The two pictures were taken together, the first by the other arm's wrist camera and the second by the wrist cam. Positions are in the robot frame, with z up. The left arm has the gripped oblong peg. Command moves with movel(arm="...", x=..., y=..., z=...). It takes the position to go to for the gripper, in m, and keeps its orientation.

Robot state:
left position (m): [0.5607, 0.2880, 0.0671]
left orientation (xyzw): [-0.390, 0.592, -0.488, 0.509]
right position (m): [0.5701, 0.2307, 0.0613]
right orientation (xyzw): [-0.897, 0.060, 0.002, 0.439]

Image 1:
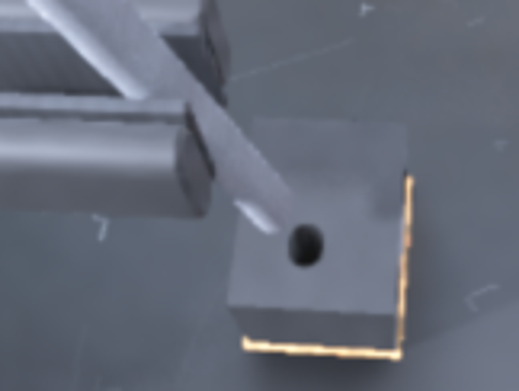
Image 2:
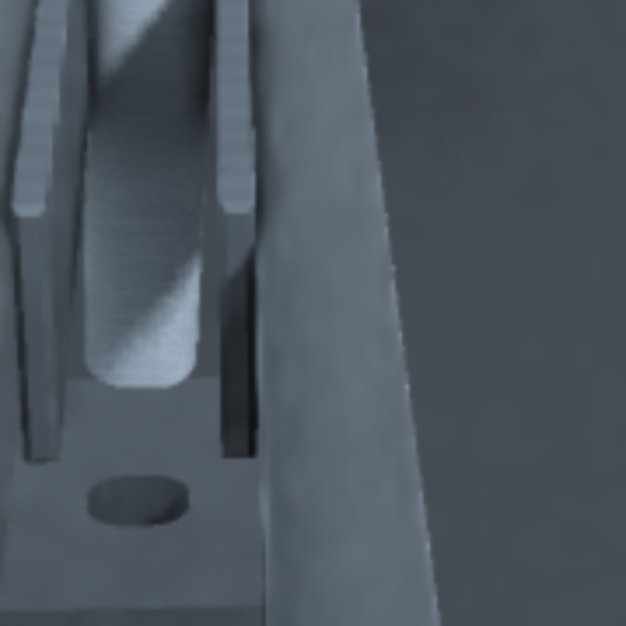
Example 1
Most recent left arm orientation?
[-0.390, 0.592, -0.488, 0.509]
